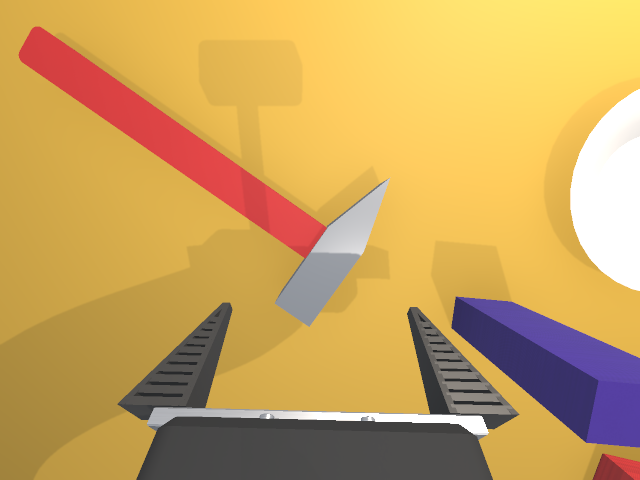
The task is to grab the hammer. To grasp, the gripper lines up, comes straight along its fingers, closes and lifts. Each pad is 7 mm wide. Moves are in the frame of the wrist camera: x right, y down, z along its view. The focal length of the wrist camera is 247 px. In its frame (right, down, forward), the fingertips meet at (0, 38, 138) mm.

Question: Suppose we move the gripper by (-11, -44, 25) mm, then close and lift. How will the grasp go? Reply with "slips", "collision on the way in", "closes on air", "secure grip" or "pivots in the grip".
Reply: closes on air

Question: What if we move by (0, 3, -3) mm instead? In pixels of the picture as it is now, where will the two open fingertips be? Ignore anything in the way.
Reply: (229, 313) and (410, 318)

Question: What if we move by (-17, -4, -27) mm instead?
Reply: (171, 312) and (391, 318)

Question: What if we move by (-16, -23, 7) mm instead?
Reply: (209, 264) and (377, 268)

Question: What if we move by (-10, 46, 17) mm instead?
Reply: (225, 371) and (382, 375)

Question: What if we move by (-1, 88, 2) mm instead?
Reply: (230, 459) and (405, 464)

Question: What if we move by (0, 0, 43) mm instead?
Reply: (251, 290) and (386, 293)

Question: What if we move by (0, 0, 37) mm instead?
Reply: (250, 292) and (389, 295)
